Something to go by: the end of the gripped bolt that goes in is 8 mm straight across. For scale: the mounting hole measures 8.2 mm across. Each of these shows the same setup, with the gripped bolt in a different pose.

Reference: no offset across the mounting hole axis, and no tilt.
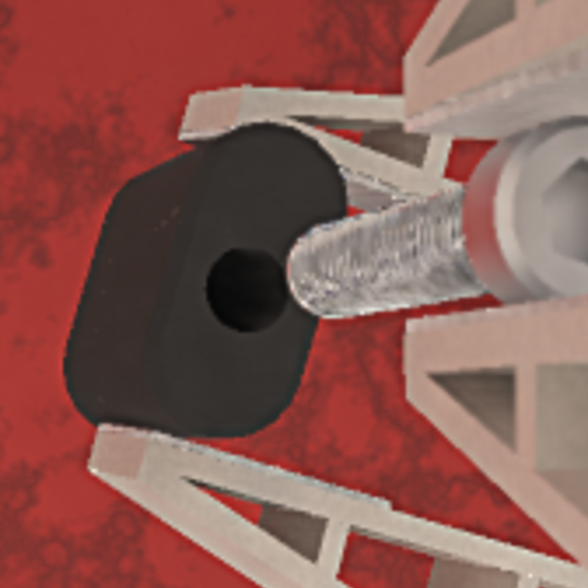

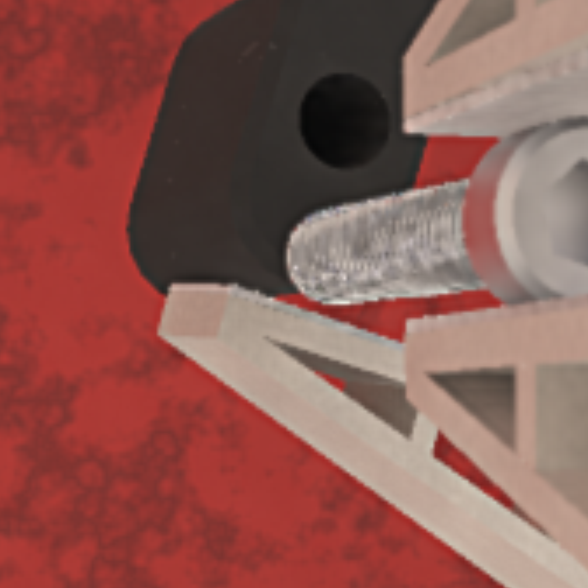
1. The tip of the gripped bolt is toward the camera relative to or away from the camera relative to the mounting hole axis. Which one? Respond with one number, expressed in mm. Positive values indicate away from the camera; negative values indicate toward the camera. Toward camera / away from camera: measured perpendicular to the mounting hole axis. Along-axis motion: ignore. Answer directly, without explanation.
-5.4
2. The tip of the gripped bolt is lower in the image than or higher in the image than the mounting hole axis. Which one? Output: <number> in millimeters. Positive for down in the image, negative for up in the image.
10.6
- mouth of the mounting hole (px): [344, 121]
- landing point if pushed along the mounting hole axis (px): [323, 258]
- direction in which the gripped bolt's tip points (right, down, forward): [-0.35, -0.03, 0.94]

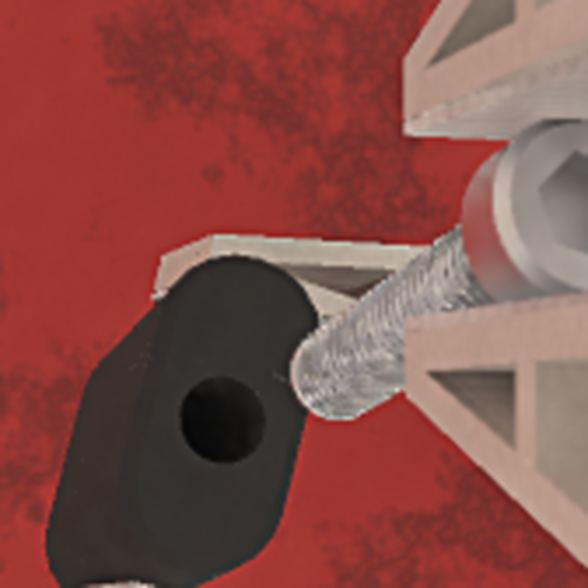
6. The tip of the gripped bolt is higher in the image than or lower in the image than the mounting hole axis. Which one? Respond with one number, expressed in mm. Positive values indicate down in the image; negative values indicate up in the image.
0.0
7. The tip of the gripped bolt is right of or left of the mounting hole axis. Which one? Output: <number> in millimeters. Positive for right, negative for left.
3.9
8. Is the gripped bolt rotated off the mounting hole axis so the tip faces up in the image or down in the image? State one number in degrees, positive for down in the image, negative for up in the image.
0
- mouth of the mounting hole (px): [222, 420]
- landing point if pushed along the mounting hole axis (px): [263, 423]
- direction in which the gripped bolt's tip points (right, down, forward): [-0.34, 0.17, 0.93]

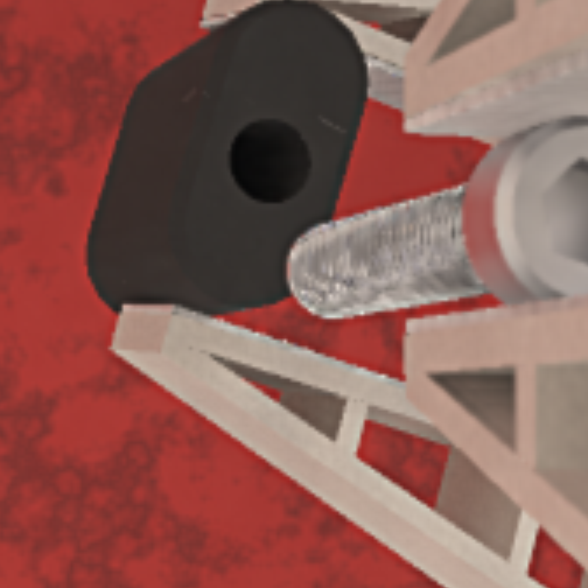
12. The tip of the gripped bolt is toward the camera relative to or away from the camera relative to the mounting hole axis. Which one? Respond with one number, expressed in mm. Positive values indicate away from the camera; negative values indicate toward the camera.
-7.0
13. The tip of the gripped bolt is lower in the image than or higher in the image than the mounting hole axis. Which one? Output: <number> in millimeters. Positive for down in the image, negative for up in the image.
11.0
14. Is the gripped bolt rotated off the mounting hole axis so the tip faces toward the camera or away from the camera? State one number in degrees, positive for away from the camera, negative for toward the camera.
0
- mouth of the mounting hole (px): [270, 161]
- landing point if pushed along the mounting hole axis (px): [238, 291]
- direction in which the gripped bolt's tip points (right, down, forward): [-0.35, -0.01, 0.94]

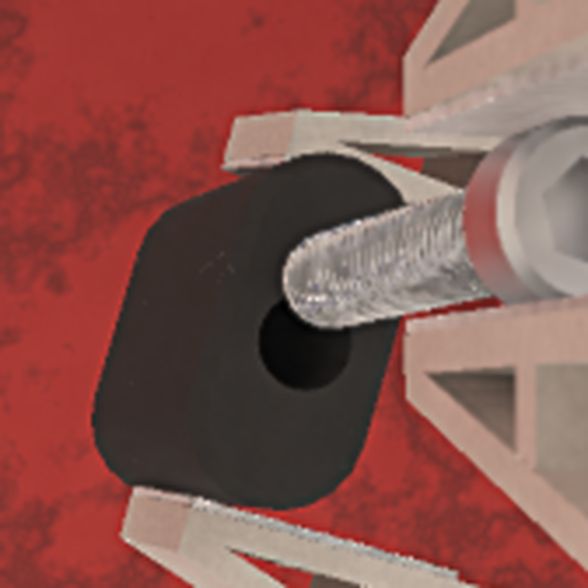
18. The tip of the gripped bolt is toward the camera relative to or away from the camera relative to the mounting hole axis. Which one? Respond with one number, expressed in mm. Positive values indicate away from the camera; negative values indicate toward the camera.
2.6
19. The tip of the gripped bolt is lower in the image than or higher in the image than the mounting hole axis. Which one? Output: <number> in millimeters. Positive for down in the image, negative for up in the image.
-4.8
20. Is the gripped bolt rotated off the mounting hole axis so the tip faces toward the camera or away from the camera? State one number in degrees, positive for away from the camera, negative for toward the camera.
-1
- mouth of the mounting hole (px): [305, 342]
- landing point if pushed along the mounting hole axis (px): [325, 281]
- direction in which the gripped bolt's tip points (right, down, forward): [-0.35, 0.01, 0.94]

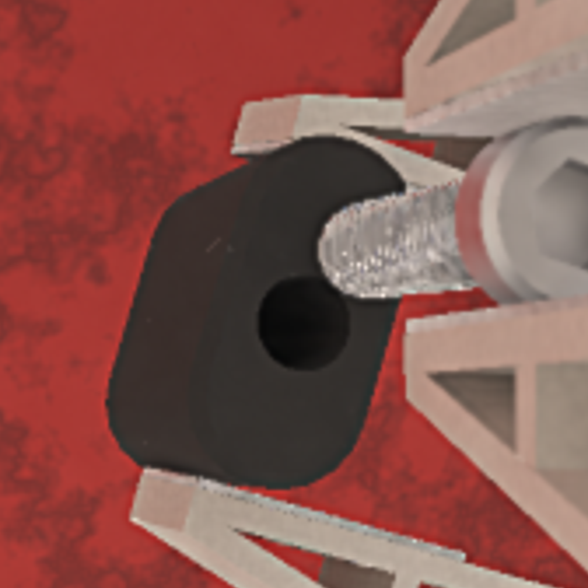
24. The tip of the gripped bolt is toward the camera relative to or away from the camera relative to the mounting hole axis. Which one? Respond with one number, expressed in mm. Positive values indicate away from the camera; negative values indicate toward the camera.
5.9
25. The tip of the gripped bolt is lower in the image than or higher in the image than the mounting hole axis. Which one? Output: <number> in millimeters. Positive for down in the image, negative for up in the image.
-4.8
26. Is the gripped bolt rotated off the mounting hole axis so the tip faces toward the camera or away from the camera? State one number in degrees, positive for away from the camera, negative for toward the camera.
2
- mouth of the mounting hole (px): [304, 323]
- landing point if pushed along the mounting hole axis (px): [356, 252]
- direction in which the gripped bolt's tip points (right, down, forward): [-0.28, -0.04, 0.96]

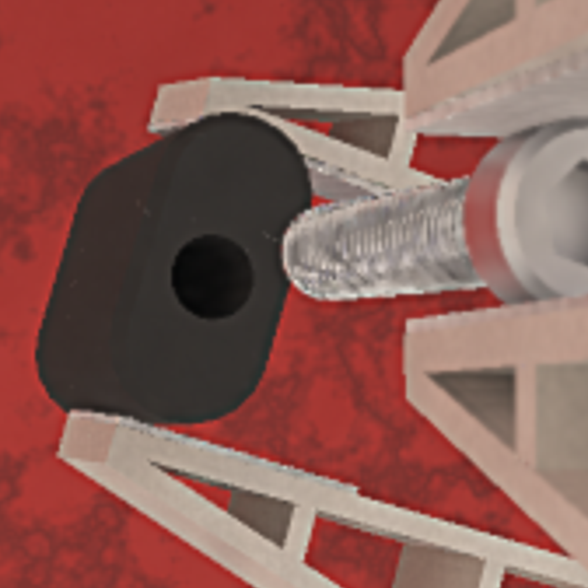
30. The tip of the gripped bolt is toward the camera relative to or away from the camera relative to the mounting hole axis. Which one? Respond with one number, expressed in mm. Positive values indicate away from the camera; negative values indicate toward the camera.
1.7
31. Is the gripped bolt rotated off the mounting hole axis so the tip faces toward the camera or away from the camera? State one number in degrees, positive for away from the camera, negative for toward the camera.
0
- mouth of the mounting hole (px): [212, 277]
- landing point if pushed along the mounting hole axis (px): [230, 276]
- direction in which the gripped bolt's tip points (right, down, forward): [-0.36, -0.04, 0.93]

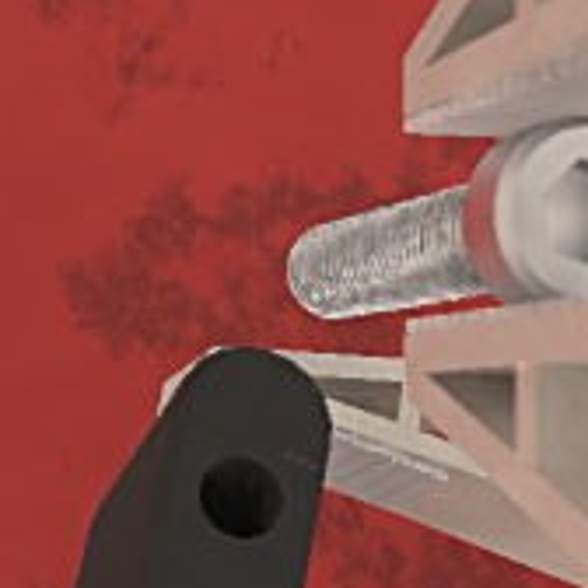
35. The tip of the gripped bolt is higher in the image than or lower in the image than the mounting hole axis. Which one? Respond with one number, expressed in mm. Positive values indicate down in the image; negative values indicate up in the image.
-9.2
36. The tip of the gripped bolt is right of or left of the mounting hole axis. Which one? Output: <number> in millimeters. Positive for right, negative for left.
-1.3
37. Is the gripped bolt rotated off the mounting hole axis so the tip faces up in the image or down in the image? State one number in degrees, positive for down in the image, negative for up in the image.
-21
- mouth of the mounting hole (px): [241, 497]
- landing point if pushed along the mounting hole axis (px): [230, 406]
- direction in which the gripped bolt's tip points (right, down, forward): [-0.35, -0.01, 0.94]
